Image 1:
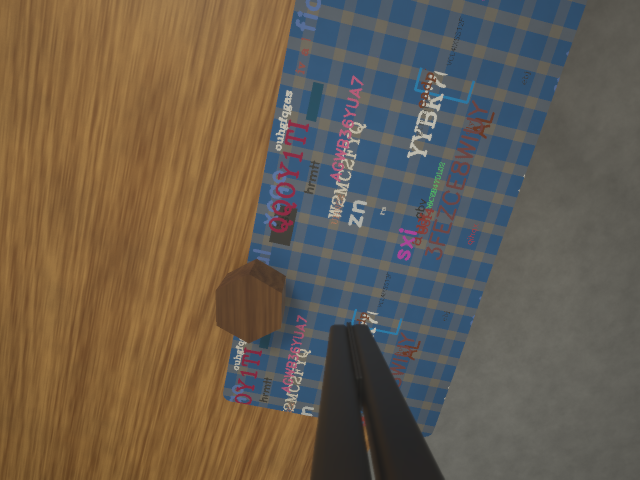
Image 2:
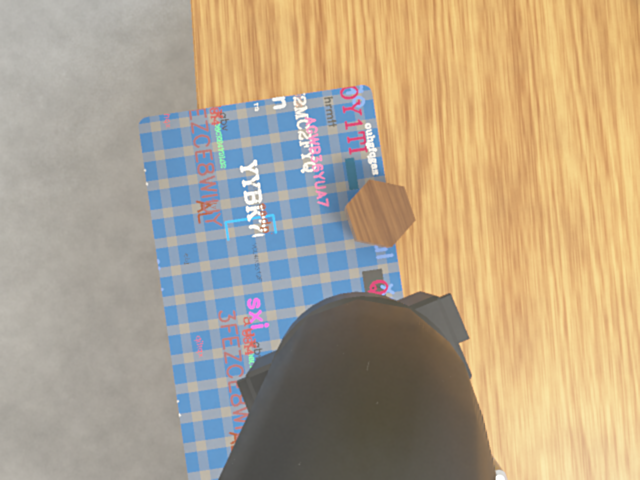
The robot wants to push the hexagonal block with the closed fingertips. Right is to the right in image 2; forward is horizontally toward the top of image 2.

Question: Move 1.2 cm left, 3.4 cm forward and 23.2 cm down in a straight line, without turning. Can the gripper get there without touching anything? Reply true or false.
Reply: false
